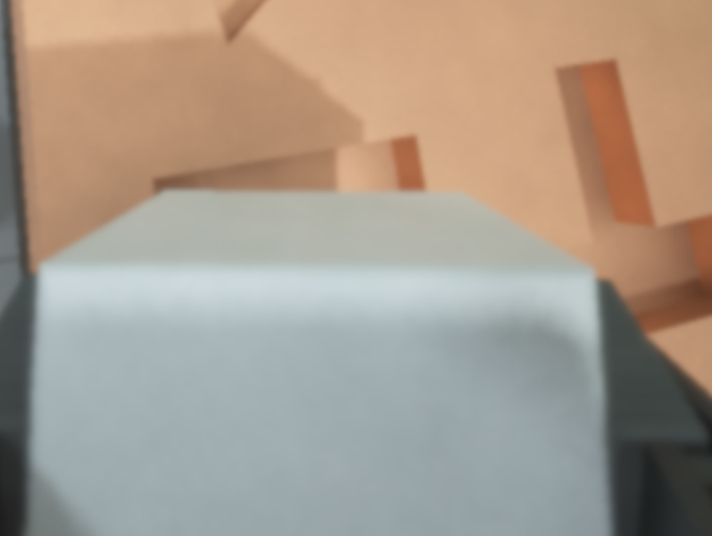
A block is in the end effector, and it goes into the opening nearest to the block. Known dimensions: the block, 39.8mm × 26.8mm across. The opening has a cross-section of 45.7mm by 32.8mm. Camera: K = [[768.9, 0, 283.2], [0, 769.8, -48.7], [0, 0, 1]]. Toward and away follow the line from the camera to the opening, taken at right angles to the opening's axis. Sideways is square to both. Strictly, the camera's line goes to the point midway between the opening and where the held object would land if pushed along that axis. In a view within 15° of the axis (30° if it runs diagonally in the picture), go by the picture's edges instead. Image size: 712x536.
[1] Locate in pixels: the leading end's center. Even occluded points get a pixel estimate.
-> x=313, y=297
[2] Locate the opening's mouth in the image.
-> x=307, y=260
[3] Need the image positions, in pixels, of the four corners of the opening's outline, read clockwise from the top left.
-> x=152, y=178, x=416, y=134, x=453, y=337, x=177, y=409
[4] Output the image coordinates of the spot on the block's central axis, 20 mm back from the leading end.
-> x=313, y=344
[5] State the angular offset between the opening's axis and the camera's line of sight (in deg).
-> 19°
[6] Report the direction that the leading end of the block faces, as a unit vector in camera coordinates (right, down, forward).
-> [0.04, 0.19, 0.98]
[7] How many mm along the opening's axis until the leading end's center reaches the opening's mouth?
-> 21 mm
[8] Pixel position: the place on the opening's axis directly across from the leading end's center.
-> x=357, y=280
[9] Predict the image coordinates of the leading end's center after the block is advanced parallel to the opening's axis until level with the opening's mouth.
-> x=269, y=274
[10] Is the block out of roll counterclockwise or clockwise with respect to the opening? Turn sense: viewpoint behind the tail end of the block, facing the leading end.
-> clockwise
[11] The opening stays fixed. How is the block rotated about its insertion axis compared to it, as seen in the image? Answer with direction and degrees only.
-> clockwise 8 degrees
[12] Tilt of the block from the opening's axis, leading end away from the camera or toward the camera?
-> away
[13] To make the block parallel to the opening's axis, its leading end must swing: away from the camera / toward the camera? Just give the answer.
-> toward
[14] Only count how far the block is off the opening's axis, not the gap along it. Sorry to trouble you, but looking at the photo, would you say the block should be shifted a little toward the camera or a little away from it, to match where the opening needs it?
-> away
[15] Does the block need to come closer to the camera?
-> No.
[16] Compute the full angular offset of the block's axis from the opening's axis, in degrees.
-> 19°
